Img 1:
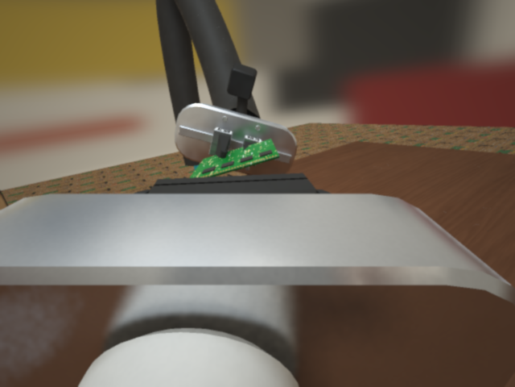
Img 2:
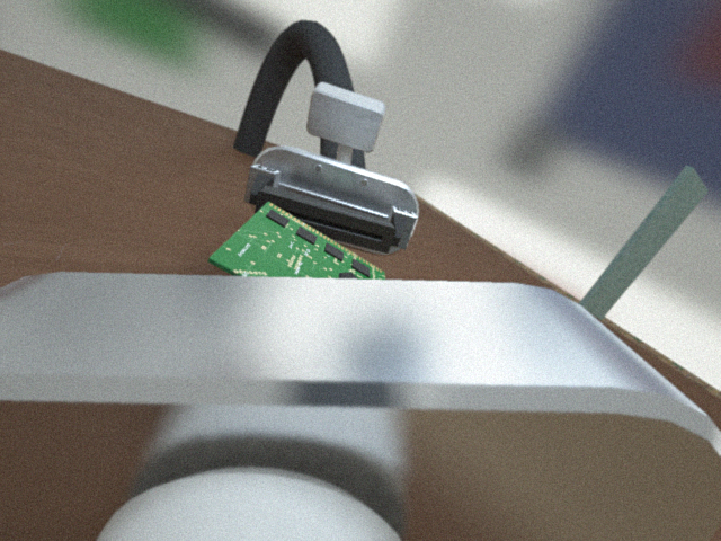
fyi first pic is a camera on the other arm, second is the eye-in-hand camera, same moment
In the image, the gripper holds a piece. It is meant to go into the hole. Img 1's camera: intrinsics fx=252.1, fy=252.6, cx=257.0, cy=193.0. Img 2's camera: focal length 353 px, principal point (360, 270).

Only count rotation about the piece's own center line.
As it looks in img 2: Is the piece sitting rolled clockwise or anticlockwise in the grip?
clockwise
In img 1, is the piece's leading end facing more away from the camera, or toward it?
toward
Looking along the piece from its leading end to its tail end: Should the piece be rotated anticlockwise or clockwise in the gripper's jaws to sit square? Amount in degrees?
31 deg clockwise
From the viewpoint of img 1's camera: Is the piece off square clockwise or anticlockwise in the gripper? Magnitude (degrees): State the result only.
31 deg anticlockwise
